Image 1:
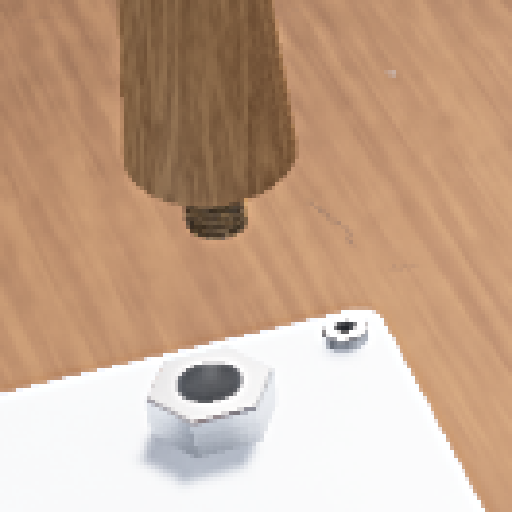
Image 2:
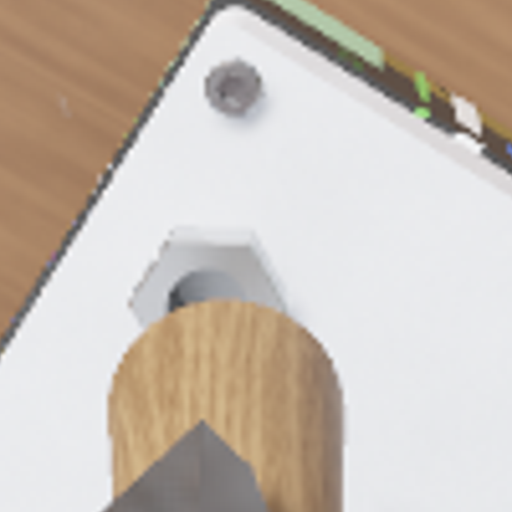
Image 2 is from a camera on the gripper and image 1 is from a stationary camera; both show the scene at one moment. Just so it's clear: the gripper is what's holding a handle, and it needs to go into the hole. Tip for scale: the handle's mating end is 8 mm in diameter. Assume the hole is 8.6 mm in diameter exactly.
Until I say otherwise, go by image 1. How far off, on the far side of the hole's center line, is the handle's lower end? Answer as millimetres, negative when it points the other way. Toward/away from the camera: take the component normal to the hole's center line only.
-1.6
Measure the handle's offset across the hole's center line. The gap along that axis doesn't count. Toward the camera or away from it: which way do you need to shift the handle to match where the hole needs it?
Away
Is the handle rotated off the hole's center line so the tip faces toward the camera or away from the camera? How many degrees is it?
Away, 5.0 degrees
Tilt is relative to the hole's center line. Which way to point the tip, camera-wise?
Toward the camera.
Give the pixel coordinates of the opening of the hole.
(209,382)
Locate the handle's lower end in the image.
(217,221)
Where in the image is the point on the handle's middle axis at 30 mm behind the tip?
(197,23)
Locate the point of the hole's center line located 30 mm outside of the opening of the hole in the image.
(183,186)
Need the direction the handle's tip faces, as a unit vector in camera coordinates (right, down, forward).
[-0.02, 0.75, 0.66]
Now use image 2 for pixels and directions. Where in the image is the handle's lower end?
(224,369)
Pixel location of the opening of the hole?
(207,308)
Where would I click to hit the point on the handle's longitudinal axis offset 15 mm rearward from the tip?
(226,430)
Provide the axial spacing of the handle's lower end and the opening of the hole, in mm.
25.4 mm
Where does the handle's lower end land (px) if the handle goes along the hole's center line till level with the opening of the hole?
(241,295)
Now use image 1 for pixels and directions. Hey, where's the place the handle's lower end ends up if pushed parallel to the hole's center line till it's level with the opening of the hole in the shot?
(238,386)
